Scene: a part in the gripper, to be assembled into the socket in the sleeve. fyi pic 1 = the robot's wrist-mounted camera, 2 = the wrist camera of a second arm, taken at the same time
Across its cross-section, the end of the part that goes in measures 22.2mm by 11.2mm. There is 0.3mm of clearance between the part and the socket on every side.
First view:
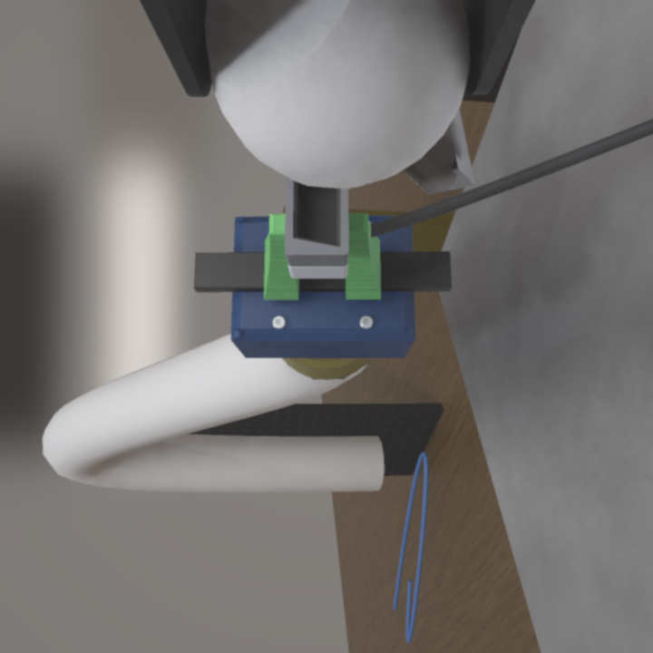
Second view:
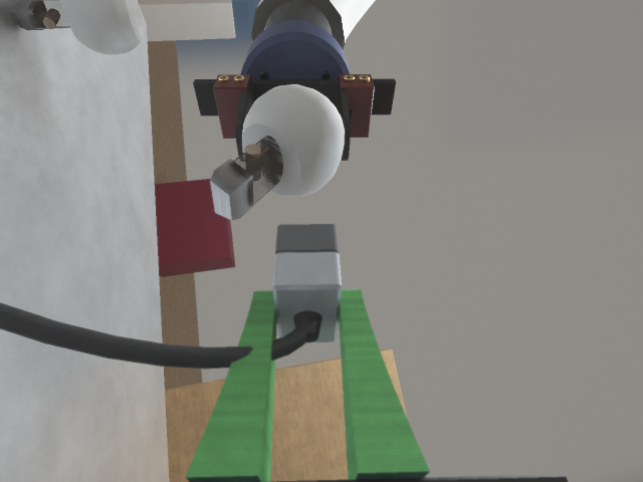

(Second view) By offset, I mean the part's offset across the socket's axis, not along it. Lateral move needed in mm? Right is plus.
33 mm
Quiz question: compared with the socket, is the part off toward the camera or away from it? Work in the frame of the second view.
Away from it
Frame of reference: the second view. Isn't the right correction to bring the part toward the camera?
Yes
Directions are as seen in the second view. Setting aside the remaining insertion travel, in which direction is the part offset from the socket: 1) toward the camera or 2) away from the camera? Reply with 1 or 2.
2
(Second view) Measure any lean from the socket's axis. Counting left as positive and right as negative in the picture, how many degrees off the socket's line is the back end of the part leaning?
-33°
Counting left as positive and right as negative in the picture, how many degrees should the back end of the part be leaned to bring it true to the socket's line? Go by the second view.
33°
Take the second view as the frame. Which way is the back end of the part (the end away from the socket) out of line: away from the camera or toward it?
Toward it
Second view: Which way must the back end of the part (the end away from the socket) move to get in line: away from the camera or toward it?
Away from the camera
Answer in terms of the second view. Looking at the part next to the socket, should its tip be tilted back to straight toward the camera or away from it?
Its tip should be tilted back toward the camera.
